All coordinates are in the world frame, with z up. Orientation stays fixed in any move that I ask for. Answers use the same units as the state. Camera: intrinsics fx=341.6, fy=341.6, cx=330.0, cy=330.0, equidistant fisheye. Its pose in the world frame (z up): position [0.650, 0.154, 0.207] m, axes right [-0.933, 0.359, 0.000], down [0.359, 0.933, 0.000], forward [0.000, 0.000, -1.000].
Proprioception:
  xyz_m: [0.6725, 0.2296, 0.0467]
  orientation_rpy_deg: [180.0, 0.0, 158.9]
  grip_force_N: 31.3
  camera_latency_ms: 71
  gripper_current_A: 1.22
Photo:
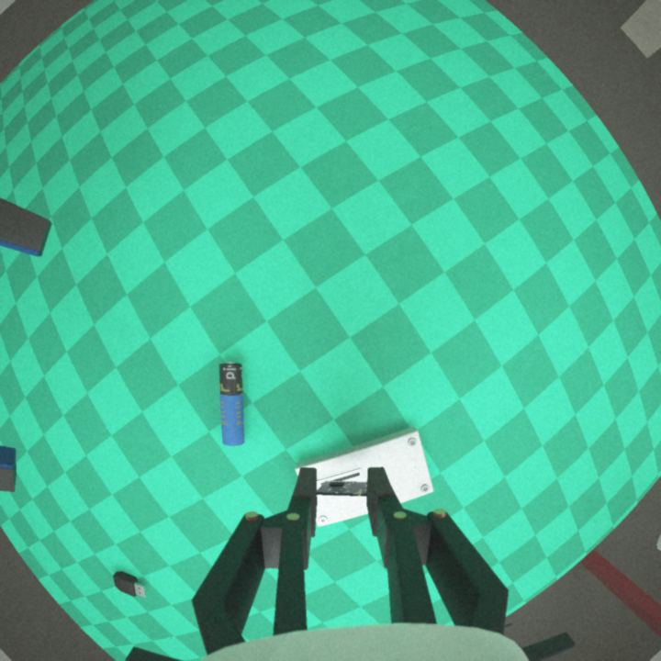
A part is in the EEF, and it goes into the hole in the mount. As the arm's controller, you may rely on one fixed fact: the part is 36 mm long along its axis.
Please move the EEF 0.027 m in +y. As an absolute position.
[0.6725, 0.2566, 0.0467]
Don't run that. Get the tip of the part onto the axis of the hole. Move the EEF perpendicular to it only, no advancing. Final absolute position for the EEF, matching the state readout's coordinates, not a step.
[0.6769, 0.2329, 0.0467]
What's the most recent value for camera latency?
71 ms
